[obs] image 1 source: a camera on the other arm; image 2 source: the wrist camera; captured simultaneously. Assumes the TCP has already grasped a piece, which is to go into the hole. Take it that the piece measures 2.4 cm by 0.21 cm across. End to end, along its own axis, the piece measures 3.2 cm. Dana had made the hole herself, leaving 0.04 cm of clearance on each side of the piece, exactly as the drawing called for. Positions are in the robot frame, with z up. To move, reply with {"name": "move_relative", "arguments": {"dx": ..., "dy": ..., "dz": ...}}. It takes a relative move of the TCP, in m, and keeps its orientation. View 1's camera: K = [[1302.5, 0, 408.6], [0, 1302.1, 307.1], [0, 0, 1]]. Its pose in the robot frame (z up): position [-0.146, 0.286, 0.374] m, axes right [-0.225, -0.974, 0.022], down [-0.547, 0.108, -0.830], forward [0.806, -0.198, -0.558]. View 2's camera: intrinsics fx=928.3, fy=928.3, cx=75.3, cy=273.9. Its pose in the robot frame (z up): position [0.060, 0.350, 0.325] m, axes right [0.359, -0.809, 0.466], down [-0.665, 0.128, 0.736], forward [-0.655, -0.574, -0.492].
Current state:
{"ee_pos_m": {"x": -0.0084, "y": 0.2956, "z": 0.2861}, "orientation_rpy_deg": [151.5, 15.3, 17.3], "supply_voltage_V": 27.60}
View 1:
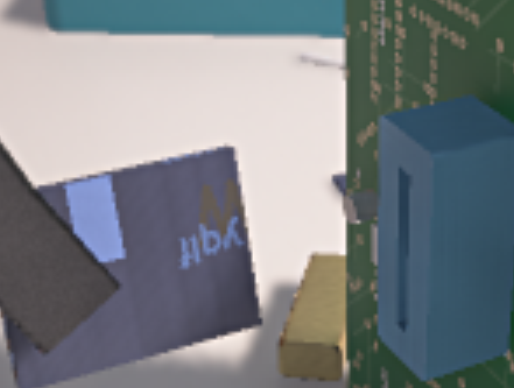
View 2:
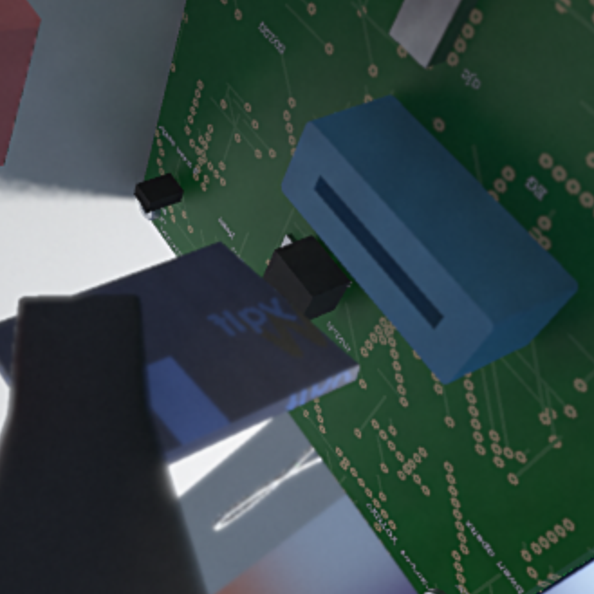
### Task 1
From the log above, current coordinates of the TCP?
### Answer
{"x": -0.0084, "y": 0.2956, "z": 0.2861}
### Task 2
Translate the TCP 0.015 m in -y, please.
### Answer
{"name": "move_relative", "arguments": {"dx": 0.0000, "dy": -0.0150, "dz": 0.0000}}
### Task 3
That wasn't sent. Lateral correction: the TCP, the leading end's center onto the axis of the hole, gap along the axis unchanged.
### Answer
{"name": "move_relative", "arguments": {"dx": -0.0057, "dy": -0.0018, "dz": -0.0050}}
